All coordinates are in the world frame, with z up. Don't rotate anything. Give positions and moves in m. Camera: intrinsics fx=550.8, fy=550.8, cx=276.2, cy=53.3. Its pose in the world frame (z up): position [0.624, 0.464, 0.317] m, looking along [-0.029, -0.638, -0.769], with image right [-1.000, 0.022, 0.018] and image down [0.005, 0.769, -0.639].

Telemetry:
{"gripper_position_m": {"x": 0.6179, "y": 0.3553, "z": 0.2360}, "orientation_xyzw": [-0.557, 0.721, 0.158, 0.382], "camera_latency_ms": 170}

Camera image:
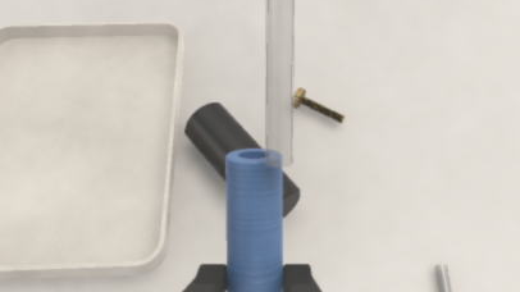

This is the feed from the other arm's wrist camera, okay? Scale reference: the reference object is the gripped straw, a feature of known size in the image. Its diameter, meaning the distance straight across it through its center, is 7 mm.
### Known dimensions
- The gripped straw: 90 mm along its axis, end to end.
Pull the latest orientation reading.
[-0.557, 0.721, 0.158, 0.382]
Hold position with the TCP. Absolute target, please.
{"x": 0.6179, "y": 0.3553, "z": 0.2360}
